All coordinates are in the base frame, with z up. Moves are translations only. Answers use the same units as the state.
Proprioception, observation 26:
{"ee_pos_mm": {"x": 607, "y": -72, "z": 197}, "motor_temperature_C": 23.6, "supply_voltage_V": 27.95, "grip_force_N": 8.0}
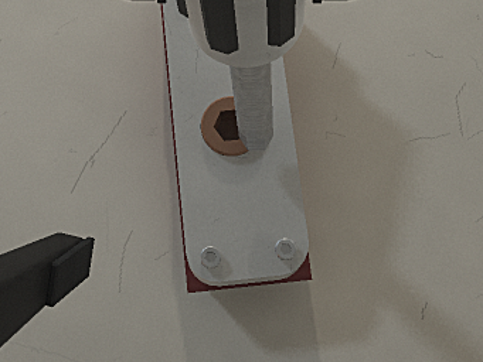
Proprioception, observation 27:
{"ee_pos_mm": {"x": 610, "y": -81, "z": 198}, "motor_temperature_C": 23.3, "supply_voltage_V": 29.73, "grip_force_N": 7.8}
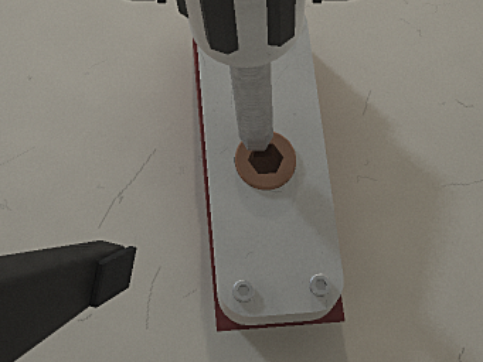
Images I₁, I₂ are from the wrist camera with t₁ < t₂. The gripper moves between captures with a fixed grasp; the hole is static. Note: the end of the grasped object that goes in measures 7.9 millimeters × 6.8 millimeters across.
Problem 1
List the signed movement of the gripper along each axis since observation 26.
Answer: {"x": 3, "y": -9, "z": 1}
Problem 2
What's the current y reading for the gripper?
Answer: -81 mm
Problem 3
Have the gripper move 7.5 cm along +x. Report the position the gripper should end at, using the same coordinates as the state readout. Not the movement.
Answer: {"x": 685, "y": -81, "z": 198}
